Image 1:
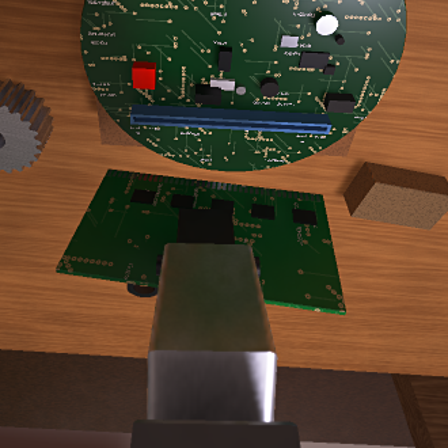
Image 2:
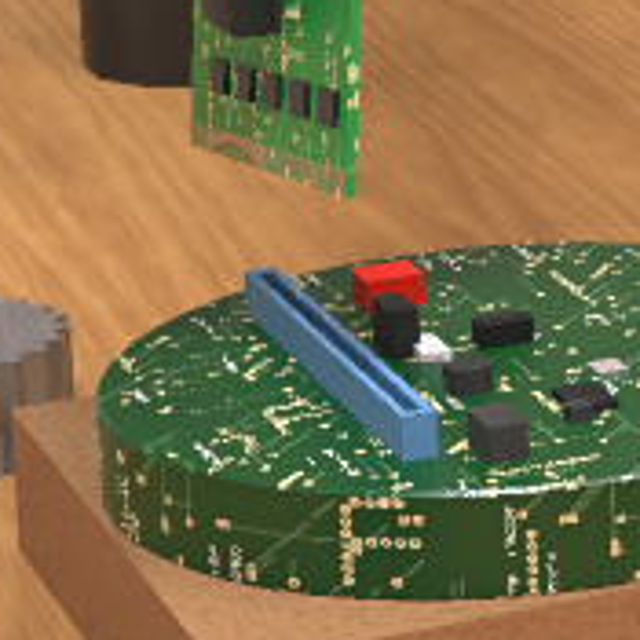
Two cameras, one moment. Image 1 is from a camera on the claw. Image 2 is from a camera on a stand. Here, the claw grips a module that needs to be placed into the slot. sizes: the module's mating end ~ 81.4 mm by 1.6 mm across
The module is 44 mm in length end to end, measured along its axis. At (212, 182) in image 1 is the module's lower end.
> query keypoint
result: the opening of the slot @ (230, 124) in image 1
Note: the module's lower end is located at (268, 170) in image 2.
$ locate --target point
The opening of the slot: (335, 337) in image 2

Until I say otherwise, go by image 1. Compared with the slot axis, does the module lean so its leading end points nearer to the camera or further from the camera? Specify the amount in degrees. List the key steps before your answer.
If it were straight, the module would be seen about 49° from end-on
It's seen about 42° from end-on
Its back end leans 49 - 42 = 7° nearer to the camera, so its leading end points further from the camera
So: Further, 7°

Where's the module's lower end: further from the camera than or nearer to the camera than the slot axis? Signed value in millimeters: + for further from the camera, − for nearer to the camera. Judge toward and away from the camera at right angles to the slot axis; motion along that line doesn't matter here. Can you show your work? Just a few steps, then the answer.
Image 1: leading end at (212, 182), slot at (230, 124)
Image 2: leading end at (268, 170), slot at (335, 337)
Let g be the gap along the axis, d the offset away from image 1's camera, and s the offset to the right in image 1
s ≈ -8.3 mm
In image 1 it looks 21.4 mm out along the axis: 0.65 g + 0.76 d + 0.03 s = 21.4
In image 2 it looks 26.5 mm out along the axis: 0.96 g - 0.11 d - 0.27 s = 26.5
Solving: g = 26.0 mm, d = 6.3 mm
So: 6.3

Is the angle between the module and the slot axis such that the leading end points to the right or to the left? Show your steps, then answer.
Leading end at (212, 182)
10 mm back along its center line: (209, 201)
If it were straight, that would be at (212, 204)
The difference has a component of 3.1 px to the left
At about 2.8 px/mm, that's 3.1 / 2.8 = 1.1 mm
Its back end leans asin(1.1 / 10) = 6° that way, so its leading end points to the right
So: Right

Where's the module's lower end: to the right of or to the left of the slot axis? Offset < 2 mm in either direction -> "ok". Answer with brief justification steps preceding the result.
Leading end at (212, 182), slot at (230, 124)
Gap along the axis ≈ 26.0 mm
Pushed straight in, it lands at (212, 136)
Its miss has a component of 19.3 px to the left
Scale that way ≈ 2.33 px/mm
Offset = 19.3 / 2.33 = 8.3 mm
So: Left

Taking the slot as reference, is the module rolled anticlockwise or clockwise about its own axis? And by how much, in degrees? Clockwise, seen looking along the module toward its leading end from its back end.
Anticlockwise, 1°
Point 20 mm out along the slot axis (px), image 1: (233, 158)
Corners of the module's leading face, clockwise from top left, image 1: (113, 169), (317, 193), (316, 196), (113, 172)
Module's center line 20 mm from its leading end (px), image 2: (272, 41)
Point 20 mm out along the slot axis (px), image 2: (329, 212)
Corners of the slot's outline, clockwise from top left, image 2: (258, 274), (272, 272), (420, 406), (405, 409)
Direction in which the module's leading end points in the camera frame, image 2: [-0.02, 1.00, -0.04]
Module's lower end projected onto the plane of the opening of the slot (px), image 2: (277, 331)

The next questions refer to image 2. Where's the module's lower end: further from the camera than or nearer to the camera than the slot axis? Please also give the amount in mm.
Further, 5.4 mm

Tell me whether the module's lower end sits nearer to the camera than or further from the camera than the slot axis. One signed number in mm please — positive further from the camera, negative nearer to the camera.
5.4

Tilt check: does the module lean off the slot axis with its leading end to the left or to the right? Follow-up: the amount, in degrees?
Left, 4°

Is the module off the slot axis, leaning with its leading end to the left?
Yes
